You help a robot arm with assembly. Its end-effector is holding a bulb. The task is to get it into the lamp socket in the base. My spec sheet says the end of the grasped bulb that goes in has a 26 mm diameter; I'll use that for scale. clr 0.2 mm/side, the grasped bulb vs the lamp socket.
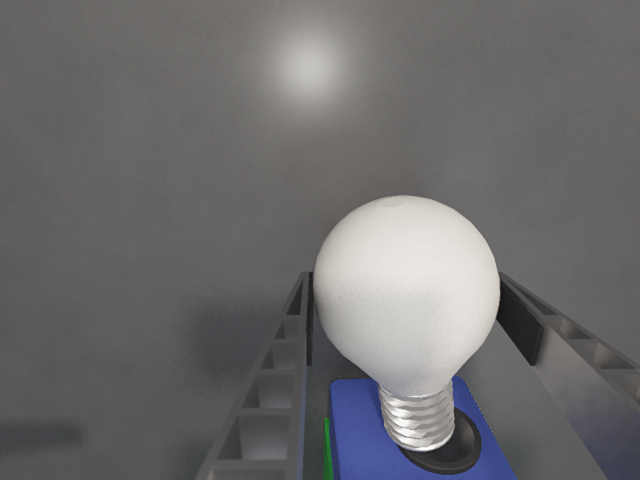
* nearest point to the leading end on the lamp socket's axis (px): (437, 425)
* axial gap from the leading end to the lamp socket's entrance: 0.002 m
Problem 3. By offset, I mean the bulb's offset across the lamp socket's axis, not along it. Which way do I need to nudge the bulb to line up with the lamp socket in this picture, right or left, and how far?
Right, 7 mm
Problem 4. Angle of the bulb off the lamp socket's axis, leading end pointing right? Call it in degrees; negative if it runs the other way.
10
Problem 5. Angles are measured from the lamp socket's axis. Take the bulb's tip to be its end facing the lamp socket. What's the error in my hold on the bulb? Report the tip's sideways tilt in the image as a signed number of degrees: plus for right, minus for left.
10°
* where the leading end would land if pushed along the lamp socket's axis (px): (418, 428)
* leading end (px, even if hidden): (419, 423)
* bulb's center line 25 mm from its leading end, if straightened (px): (426, 369)
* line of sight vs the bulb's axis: 42°
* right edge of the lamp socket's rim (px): (474, 440)
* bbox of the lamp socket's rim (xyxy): [400, 403, 474, 462]
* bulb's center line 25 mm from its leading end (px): (412, 370)
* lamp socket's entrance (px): (436, 430)
